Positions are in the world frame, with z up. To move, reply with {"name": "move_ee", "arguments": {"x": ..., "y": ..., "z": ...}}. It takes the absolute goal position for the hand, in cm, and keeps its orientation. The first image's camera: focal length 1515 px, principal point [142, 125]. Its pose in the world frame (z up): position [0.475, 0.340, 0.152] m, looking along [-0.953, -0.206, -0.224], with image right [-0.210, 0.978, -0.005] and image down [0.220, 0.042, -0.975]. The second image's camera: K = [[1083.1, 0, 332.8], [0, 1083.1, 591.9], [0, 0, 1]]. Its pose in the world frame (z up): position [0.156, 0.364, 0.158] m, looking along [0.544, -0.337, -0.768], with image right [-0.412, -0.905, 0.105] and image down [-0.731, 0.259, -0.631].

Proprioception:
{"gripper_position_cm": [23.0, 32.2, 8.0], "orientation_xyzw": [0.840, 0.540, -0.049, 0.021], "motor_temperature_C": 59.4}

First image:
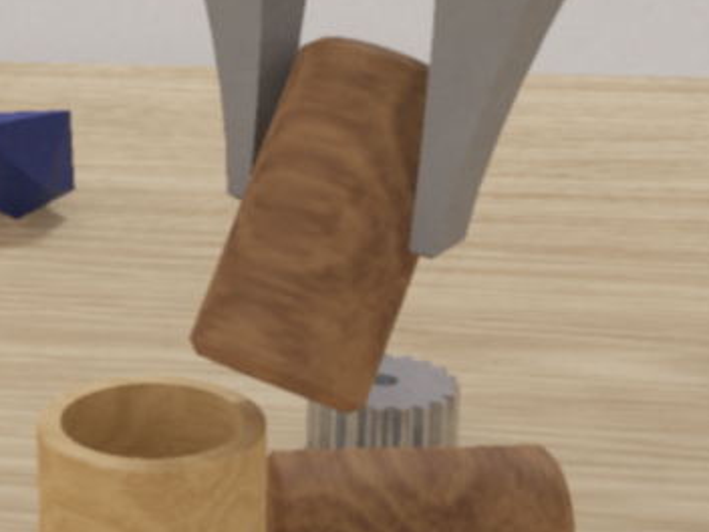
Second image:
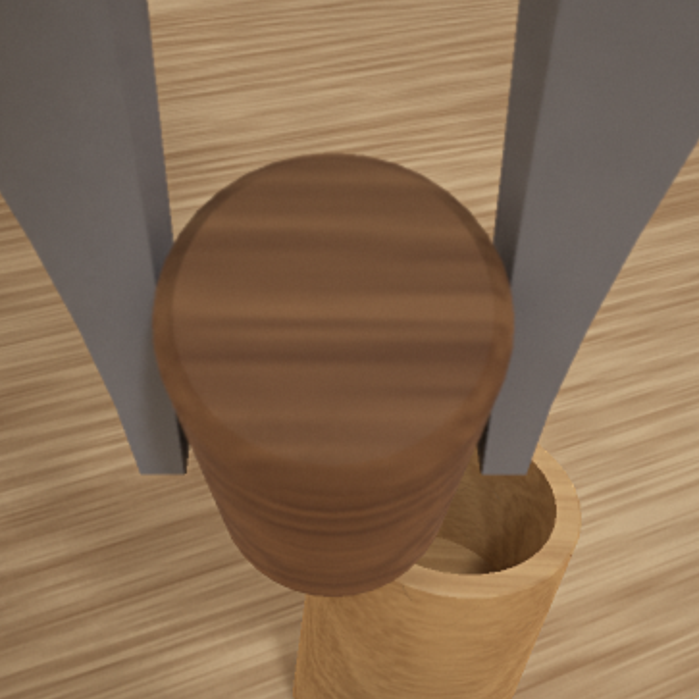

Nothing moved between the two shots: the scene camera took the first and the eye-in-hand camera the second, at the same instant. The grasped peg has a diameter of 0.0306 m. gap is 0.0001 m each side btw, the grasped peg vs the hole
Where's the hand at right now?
[23.0, 32.2, 8.0]

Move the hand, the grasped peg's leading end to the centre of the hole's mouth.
{"name": "move_ee", "arguments": {"x": 23.0, "y": 30.2, "z": 7.2}}

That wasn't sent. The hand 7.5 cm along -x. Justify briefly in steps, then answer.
Now at [23.0, 32.2, 8.0]
Move by [-7.5, 0.0, 0.0]
x: 23.0 - 7.5 = 15.5
y: 32.2 + 0.0 = 32.2
z: 8.0 + 0.0 = 8.0
So: {"name": "move_ee", "arguments": {"x": 15.5, "y": 32.2, "z": 8.0}}
